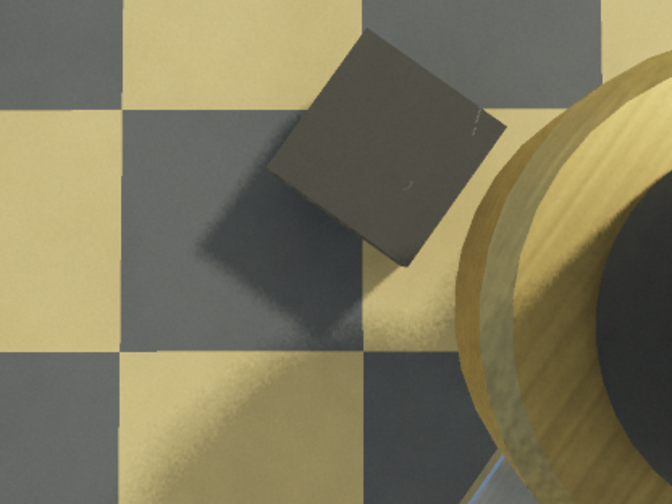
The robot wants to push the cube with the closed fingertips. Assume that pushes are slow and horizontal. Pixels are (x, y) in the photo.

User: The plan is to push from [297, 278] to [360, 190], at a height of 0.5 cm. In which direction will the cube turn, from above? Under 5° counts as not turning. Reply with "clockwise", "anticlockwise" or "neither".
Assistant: neither
